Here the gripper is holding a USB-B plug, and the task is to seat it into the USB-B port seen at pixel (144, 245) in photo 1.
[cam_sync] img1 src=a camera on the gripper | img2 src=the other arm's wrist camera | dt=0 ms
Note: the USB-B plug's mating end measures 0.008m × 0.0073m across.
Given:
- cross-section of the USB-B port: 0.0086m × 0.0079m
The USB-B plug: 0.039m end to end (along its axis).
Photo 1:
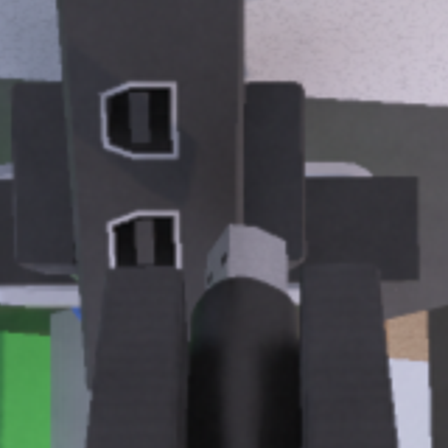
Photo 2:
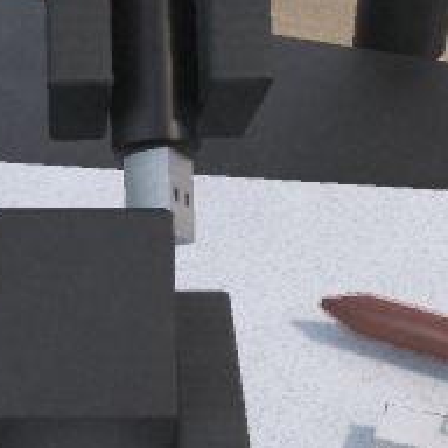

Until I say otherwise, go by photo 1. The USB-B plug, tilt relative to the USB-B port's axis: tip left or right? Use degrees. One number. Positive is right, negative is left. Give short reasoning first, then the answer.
Tip at (243, 250)
30 mm back along its center line: (244, 425)
If it were straight, that would be at (253, 390)
The difference has a component of 7.8 px left
At about 9.38 px/mm, that's 7.8 / 9.38 = 0.8 mm
Its tail end leans asin(0.8 / 30) = 2° that way, so its tip points right
=> +2
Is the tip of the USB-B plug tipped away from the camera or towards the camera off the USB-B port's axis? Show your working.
If it were straight, the USB-B plug would be seen about 29° from end-on
It's seen about 38° from end-on
Its tail end leans 38 - 29 = 9° away from the camera, so its tip points towards the camera
=> Towards
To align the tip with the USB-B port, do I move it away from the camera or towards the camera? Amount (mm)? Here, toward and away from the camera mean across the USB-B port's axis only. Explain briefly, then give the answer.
Photo 1: tip at (243, 250), USB-B port at (144, 245)
Photo 2: tip at (159, 242), USB-B port at (67, 274)
Let g be the gap along the axis, d the offset away from photo 1's camera, and s the offset to the right in photo 1
s ≈ 12.4 mm
In photo 1 it looks -0.2 mm out along the axis: 0.48 g + 0.87 d - 0.07 s = -0.2
In photo 2 it looks 4.6 mm out along the axis: 0.94 g + 0.34 d + 0.01 s = 4.6
Solving: g = 5.6 mm, d = -2.3 mm
=> 2.3 mm away
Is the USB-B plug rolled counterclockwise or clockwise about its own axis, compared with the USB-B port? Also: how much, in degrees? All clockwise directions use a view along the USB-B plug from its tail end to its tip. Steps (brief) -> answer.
Across its tip, its midline runs from (217, 239) to (269, 262)
Matched to the USB-B port, that would run from (214, 250) to (273, 251)
So it's rolled about 30° clockwise
=> 30° clockwise
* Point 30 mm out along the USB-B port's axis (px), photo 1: (137, 379)
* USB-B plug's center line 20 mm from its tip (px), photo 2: (154, 99)
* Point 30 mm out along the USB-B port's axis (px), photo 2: (68, 72)
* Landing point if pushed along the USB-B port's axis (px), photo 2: (159, 280)
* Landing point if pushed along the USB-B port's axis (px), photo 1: (242, 229)
